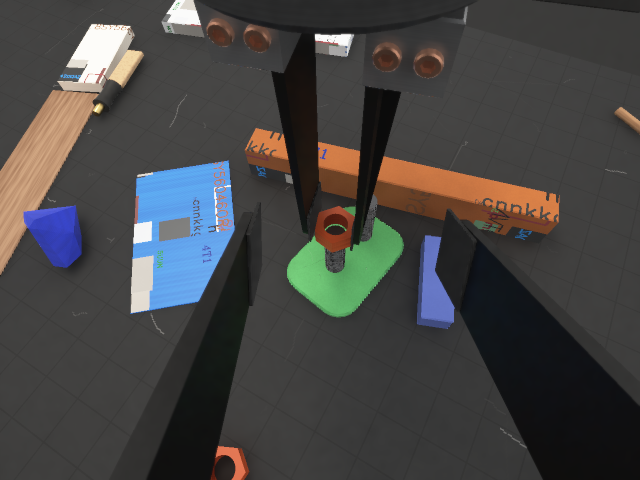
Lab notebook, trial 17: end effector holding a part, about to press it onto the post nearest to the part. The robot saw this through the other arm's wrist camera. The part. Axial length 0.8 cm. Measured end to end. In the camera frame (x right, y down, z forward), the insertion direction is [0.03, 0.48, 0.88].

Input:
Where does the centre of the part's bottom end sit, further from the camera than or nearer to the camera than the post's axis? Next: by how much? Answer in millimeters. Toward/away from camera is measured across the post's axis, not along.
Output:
0.0 mm
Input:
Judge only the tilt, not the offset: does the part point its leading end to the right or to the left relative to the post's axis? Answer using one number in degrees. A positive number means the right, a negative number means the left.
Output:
0.0
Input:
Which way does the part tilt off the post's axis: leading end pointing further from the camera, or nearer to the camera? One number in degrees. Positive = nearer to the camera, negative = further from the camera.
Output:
-0.1
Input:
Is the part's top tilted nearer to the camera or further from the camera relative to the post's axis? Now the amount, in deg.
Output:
0.1 degrees nearer
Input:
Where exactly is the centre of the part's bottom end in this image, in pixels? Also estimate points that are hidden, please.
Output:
x=335, y=234
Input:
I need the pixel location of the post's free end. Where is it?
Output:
x=335, y=234
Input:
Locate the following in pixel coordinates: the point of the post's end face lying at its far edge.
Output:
x=335, y=224
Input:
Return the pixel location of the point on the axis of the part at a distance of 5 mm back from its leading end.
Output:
x=335, y=228
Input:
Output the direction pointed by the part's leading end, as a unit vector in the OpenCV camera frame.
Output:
[0.03, 0.47, 0.88]
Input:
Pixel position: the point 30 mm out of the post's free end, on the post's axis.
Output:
x=335, y=194
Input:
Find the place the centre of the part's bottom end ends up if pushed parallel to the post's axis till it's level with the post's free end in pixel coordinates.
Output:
x=335, y=234
